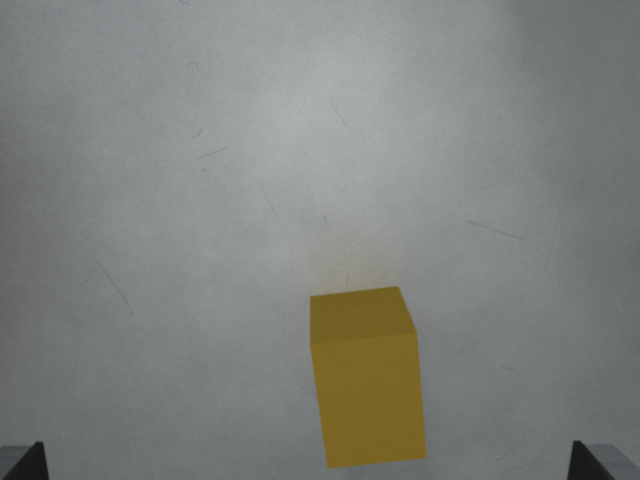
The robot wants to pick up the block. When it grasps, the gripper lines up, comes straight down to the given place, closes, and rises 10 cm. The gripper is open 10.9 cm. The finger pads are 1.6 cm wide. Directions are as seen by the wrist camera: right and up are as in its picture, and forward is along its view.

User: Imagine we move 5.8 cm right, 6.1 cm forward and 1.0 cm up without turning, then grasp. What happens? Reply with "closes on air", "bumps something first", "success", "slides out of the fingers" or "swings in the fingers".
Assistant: bumps something first
